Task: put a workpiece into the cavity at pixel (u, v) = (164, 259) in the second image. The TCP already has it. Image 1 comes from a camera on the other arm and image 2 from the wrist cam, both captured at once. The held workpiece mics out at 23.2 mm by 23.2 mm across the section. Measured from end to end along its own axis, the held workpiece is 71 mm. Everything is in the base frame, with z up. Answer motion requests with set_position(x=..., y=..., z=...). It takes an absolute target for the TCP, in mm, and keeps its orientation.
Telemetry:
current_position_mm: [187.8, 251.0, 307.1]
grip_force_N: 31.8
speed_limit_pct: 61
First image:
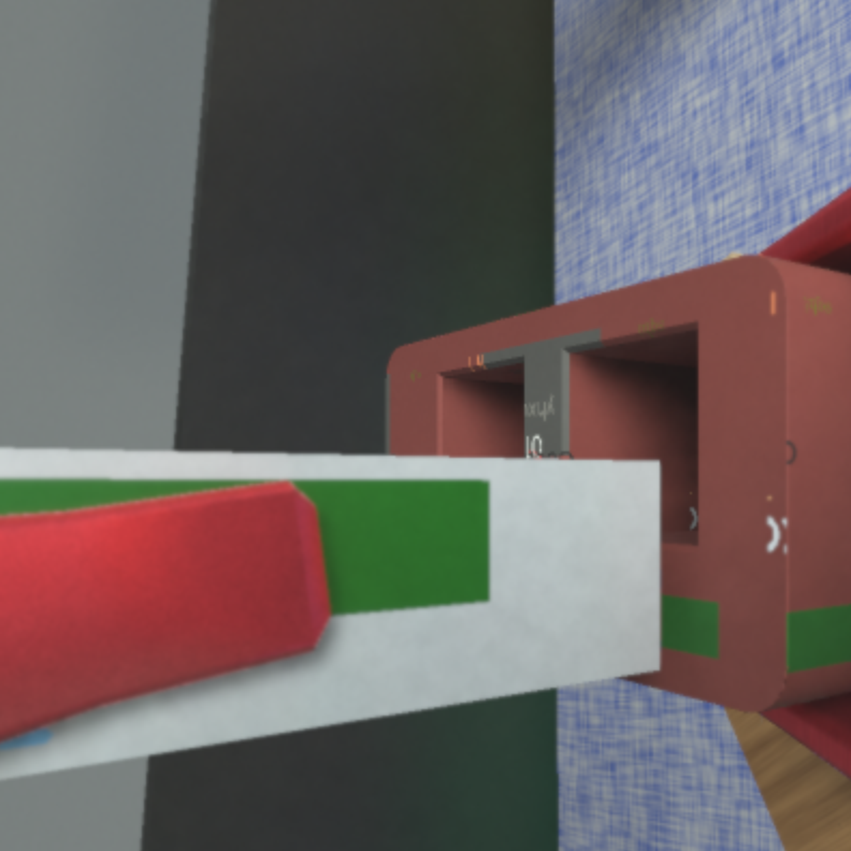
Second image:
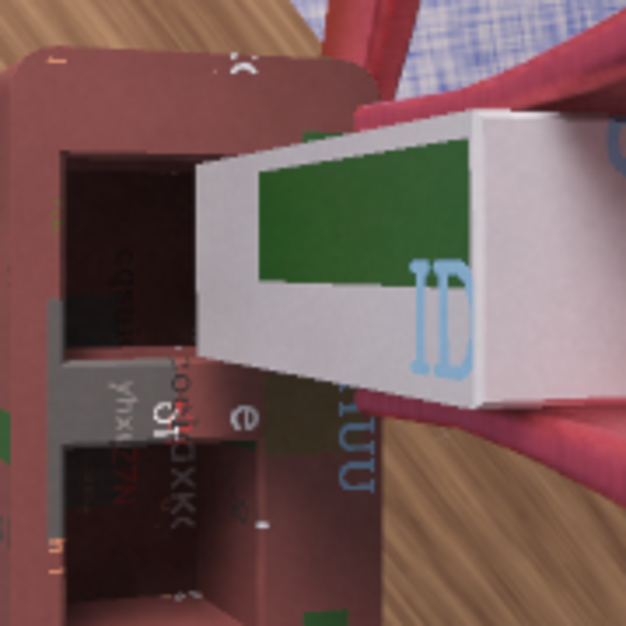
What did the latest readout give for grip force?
31.8 N
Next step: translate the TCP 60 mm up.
set_position(x=187.8, y=251.0, z=367.1)
